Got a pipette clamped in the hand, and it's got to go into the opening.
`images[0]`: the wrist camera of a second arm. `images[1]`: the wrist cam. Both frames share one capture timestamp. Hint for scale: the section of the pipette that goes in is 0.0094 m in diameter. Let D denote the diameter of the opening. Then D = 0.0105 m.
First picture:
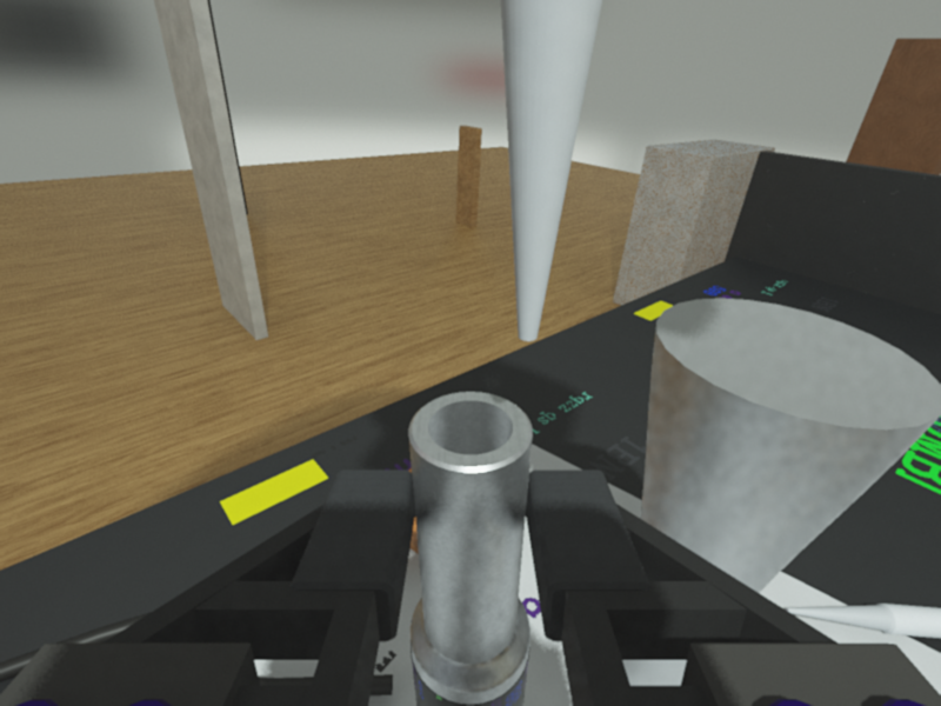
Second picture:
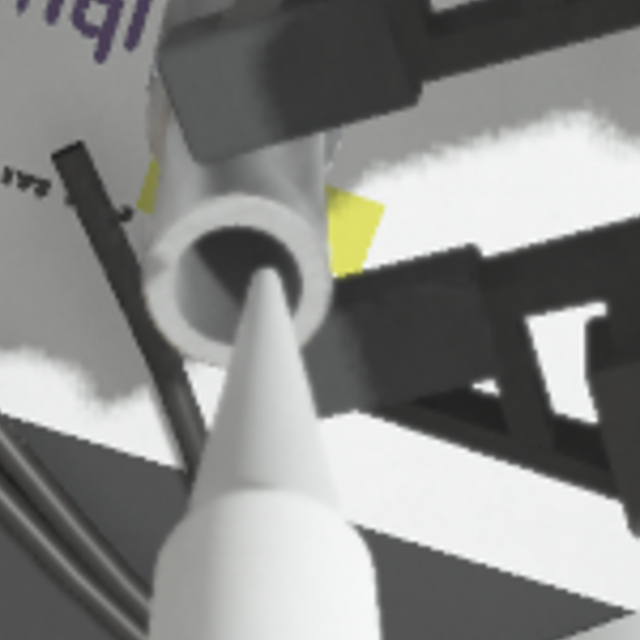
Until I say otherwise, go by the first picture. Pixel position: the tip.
(527, 336)
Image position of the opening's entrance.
(470, 425)
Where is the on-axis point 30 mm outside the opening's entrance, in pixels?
(471, 168)
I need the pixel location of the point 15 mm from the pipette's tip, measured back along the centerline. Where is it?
(538, 179)
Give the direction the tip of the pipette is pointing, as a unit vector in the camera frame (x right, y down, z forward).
[0.00, 0.86, 0.51]
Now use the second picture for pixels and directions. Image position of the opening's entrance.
(237, 286)
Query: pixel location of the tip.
(265, 280)
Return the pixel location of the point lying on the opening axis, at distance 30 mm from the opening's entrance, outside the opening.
(229, 468)
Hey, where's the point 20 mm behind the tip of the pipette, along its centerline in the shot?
(265, 409)
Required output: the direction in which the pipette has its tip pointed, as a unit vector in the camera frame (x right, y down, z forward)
[0.01, -0.46, 0.89]
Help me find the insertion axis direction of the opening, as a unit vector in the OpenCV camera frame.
[0.01, -0.46, 0.89]
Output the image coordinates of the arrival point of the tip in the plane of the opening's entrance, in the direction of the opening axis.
(266, 206)
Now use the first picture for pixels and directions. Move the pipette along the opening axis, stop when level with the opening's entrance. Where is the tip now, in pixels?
(519, 449)
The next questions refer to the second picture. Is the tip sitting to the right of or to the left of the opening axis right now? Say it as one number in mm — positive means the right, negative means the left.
2
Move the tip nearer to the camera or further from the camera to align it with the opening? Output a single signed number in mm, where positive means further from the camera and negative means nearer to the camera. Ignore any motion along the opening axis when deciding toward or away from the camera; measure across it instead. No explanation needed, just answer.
7
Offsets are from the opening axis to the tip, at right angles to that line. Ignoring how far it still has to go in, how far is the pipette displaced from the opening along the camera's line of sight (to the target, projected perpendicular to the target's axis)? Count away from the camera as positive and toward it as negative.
-7 mm
